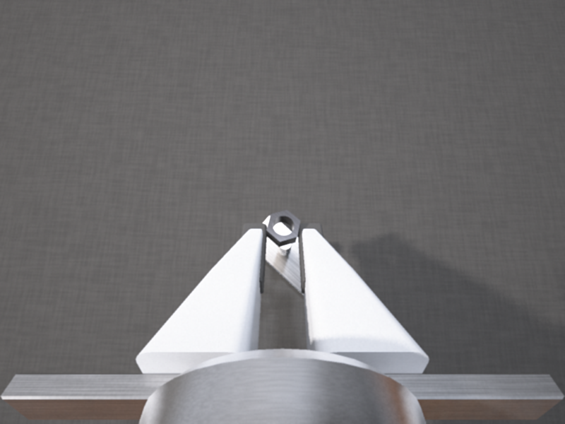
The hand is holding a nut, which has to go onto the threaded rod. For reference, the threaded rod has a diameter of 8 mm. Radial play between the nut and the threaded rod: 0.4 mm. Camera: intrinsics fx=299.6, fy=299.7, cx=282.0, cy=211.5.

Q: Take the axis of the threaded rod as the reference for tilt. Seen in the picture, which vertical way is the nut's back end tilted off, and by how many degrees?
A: Up, 13°
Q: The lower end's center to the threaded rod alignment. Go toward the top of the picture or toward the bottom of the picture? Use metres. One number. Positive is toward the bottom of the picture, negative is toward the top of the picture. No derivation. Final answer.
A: 0.000
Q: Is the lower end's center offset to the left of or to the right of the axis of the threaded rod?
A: left
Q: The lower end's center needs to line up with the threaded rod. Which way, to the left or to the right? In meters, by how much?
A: 0.001 m right
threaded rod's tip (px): (285, 242)
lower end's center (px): (282, 231)
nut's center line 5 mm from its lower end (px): (283, 227)
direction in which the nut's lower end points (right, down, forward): [-0.06, 0.46, 0.89]
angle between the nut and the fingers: 64 deg
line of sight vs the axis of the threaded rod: 8 deg
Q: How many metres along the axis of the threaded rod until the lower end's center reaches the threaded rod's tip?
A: Hard to tell when looking along the axis: probably 0.021 to 0.038 m. A side view would settle it.
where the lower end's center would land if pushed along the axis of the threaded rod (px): (282, 242)
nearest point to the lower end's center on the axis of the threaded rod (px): (285, 231)
